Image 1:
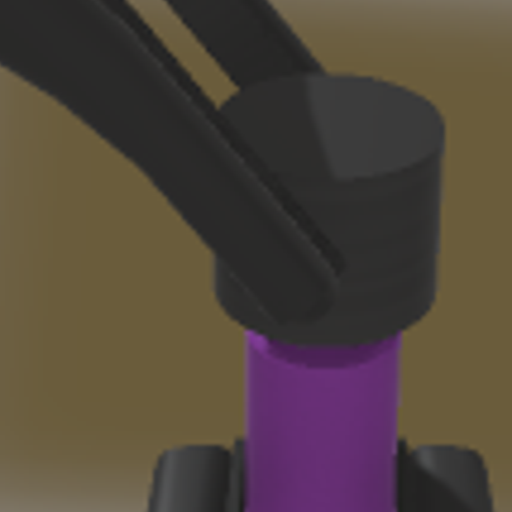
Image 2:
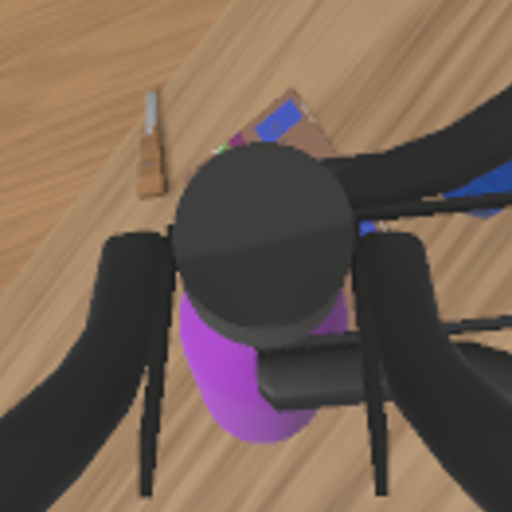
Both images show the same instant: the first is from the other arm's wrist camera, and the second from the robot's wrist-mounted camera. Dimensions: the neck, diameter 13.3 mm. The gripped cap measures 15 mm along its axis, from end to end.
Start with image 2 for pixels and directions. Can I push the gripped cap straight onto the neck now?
Yes. It's lined up and straight, so guide it straight on.
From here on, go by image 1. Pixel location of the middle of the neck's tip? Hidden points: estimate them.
(324, 325)
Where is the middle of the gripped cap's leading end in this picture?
(325, 286)
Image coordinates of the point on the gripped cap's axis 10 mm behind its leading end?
(327, 182)
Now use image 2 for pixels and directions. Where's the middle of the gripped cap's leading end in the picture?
(263, 259)
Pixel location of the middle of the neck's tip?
(263, 264)
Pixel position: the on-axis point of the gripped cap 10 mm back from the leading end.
(263, 242)
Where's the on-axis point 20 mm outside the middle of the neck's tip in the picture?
(263, 231)
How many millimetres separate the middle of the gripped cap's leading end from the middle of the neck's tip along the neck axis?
3.9 mm
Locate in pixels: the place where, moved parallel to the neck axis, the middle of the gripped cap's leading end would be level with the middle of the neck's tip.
(263, 264)
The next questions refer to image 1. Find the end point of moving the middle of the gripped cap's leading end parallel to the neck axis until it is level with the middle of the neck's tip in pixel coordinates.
(324, 325)
